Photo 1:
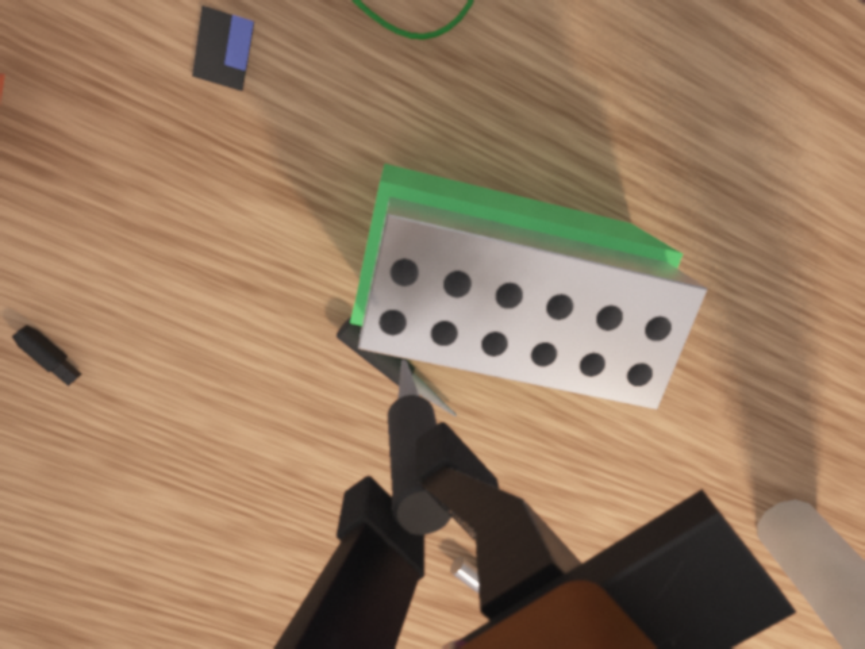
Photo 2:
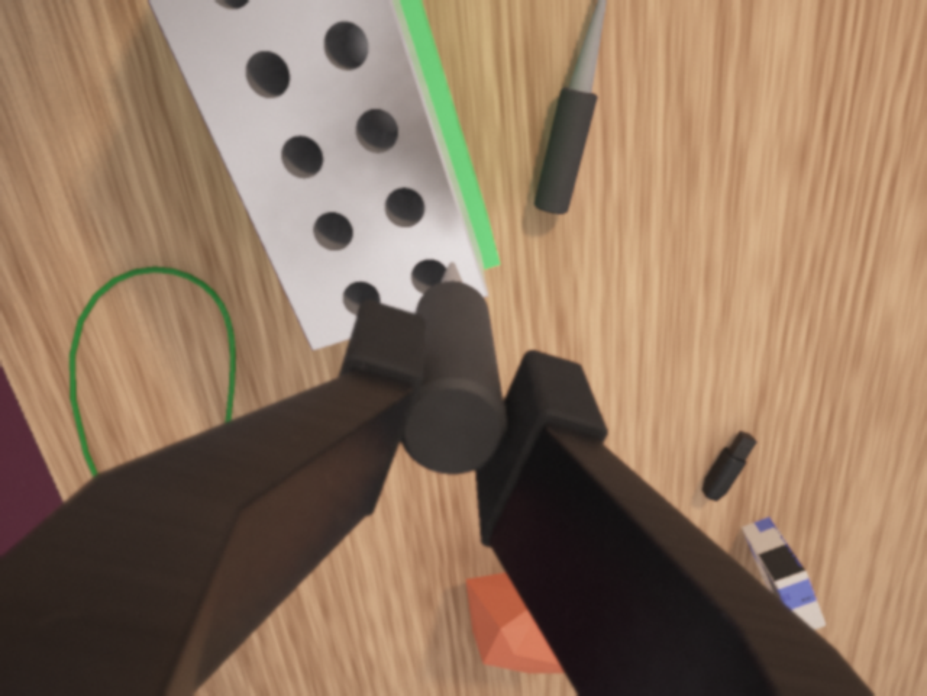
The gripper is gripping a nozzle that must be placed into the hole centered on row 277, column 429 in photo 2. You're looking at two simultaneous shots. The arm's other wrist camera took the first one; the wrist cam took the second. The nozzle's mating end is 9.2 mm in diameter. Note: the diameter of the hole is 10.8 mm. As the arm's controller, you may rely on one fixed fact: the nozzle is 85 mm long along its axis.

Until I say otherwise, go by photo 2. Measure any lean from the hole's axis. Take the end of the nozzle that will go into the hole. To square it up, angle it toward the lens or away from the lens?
Toward the lens
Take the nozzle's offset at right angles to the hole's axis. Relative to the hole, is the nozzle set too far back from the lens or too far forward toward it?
Too far forward toward the lens, 9 mm.
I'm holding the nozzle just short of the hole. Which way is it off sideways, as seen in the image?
Right.
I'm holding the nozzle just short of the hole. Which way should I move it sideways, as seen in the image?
Left.
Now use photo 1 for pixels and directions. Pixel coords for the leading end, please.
(404, 361)
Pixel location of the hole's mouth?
(392, 322)
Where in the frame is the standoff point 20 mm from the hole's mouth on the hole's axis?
(391, 342)
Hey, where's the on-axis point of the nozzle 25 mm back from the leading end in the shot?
(408, 394)
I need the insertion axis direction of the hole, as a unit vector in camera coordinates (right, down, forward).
[-0.04, -0.37, 0.93]
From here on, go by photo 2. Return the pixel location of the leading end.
(452, 265)
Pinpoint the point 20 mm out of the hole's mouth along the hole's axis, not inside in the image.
(428, 303)
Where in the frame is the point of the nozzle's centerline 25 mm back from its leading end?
(452, 295)
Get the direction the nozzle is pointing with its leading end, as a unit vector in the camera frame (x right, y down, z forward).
[-0.01, -0.39, 0.92]
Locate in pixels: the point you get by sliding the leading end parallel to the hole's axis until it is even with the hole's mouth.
(451, 247)
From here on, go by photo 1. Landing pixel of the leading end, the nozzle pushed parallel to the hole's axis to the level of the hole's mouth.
(404, 345)
